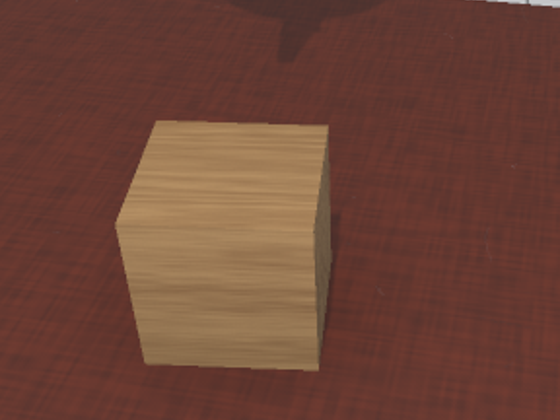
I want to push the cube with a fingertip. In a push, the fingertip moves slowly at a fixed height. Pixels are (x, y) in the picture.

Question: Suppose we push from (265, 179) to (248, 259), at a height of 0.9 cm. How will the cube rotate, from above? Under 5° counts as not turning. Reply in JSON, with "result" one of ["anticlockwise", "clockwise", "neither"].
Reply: {"result": "neither"}
